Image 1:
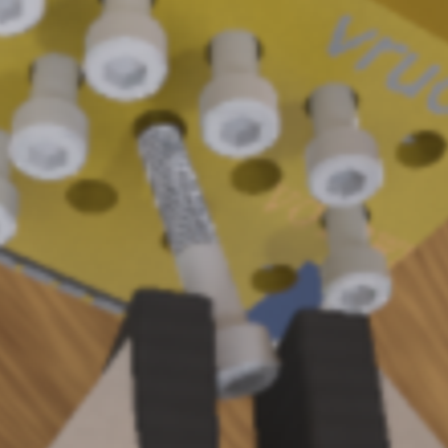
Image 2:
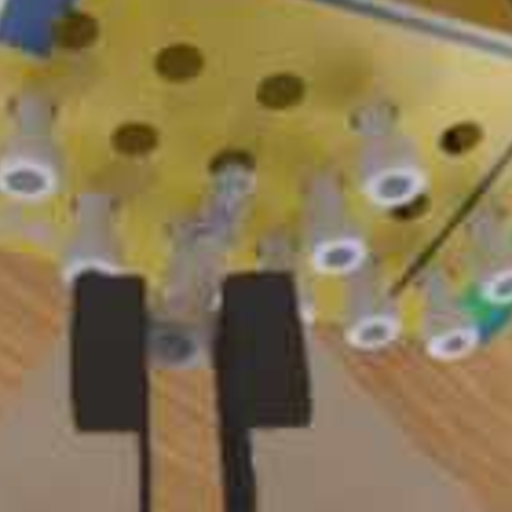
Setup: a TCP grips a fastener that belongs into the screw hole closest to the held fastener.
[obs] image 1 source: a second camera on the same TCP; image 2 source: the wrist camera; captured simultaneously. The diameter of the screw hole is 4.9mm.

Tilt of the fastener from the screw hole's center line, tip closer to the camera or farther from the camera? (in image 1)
closer
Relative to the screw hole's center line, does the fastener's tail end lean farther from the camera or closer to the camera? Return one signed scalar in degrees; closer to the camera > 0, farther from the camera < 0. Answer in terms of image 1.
-11
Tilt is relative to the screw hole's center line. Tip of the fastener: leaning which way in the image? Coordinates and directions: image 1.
Left
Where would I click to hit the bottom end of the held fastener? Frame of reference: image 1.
(158, 138)
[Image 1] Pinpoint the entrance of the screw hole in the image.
(159, 129)
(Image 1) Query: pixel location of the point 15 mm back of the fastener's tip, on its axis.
(206, 279)
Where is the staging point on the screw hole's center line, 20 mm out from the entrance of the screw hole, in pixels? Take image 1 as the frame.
(159, 300)
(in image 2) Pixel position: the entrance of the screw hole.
(232, 165)
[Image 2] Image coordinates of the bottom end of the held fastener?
(235, 178)
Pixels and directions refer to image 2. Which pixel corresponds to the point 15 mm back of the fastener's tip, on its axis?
(201, 273)
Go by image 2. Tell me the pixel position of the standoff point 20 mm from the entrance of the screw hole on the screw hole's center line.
(250, 316)
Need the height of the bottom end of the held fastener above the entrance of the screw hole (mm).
1.6
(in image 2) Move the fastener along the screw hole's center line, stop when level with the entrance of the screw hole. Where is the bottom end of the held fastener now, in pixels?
(233, 167)
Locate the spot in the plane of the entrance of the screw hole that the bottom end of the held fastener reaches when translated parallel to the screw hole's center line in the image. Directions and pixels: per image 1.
(158, 126)
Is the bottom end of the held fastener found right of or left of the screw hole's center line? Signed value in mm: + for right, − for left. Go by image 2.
0.1
